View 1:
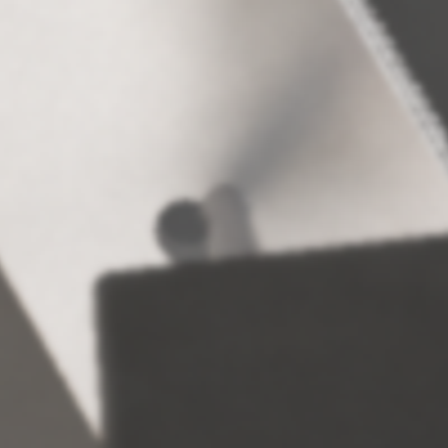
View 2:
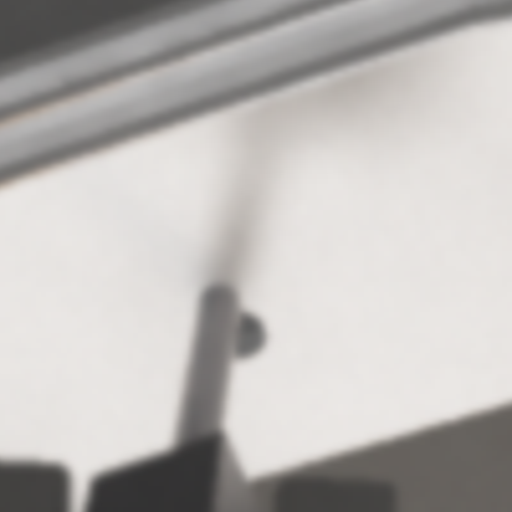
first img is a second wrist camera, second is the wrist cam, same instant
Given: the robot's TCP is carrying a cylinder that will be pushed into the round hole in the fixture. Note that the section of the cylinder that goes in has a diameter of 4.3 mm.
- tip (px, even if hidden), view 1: [224, 207]
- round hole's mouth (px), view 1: [186, 231]
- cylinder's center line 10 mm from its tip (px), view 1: [235, 245]
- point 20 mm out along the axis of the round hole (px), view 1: [178, 308]
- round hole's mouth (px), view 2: [238, 334]
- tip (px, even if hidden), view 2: [220, 302]
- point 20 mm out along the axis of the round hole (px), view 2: [217, 441]
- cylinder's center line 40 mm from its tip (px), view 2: [188, 490]
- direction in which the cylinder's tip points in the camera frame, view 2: [0.03, -0.36, 0.93]
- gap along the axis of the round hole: 0.3 mm
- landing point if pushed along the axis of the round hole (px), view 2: [220, 301]
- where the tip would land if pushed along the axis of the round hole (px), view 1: [224, 205]
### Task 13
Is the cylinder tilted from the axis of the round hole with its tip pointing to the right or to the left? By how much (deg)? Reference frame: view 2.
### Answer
left, 1.3°
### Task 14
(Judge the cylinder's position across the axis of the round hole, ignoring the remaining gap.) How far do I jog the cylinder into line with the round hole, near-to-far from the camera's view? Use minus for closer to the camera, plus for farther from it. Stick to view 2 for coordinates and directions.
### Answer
+3.2 mm
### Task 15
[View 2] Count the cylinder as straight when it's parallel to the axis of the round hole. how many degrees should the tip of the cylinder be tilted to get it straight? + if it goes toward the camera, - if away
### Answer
+5.9°
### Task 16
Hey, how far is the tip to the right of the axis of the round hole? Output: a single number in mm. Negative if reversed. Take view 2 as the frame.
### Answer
-2.4
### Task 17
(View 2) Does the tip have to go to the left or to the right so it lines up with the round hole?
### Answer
right
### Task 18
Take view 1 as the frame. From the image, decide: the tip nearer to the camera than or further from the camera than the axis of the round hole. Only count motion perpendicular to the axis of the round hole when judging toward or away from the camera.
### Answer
nearer
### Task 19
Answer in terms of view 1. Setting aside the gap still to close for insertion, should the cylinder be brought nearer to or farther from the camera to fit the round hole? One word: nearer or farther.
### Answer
farther
